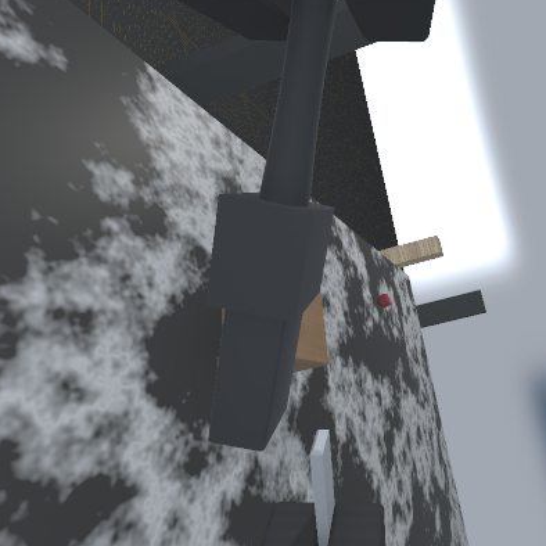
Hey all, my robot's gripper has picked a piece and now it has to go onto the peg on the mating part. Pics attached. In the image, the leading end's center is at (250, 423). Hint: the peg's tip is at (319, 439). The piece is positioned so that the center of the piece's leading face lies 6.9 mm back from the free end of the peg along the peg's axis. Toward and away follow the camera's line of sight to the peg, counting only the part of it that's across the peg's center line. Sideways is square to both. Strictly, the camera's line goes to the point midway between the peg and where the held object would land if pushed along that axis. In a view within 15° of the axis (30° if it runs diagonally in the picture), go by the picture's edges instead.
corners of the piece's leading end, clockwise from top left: (240, 398), (287, 407), (263, 453), (206, 443)
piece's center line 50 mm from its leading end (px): (298, 114)
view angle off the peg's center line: 47°
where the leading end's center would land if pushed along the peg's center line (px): (255, 455)
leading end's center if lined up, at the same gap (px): (316, 408)
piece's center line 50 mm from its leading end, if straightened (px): (199, 99)
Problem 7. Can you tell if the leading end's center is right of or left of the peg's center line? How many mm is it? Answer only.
left, 11 mm
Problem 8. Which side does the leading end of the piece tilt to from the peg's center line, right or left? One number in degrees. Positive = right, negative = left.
-14
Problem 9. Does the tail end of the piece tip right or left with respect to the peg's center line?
right
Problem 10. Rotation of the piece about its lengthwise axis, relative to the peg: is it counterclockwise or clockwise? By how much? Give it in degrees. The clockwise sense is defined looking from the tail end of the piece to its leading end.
0°
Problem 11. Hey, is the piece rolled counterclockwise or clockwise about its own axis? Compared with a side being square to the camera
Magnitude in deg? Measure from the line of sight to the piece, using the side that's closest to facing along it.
clockwise, 16°
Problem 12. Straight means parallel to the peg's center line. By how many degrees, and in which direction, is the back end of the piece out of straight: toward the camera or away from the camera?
4°, away from the camera
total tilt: 14°
